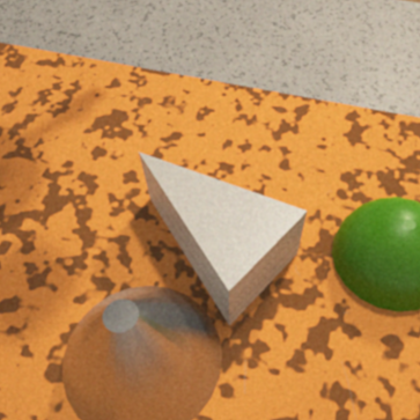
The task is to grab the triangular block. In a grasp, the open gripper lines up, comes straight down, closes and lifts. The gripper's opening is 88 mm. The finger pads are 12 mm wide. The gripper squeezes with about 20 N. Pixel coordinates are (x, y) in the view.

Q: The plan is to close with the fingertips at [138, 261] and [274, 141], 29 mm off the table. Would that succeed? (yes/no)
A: yes
